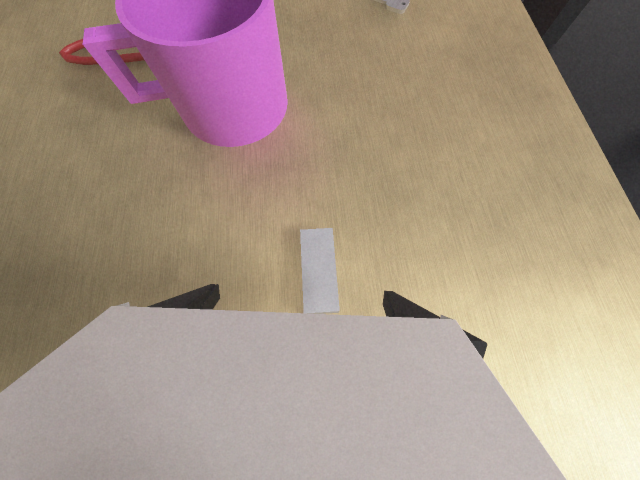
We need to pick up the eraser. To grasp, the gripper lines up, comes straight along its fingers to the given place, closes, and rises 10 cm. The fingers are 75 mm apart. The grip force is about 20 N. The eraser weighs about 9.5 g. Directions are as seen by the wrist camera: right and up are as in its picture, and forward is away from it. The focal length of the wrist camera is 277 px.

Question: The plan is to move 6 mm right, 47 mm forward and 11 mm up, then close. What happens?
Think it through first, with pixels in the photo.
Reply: Open fingertips: [255, 260] and [375, 264]
Their height above the table: 6 mm
Way in: clear.
The fingers overlap it by 10 mm from their tips.
Width at the pads: 21 mm
Once gripped, the pads press on it head-on.
Weight: about 9.5 g
Center of mass: [318, 270]
The pads can hold that.
Answer: It's held firmly, and lifts cleanly.
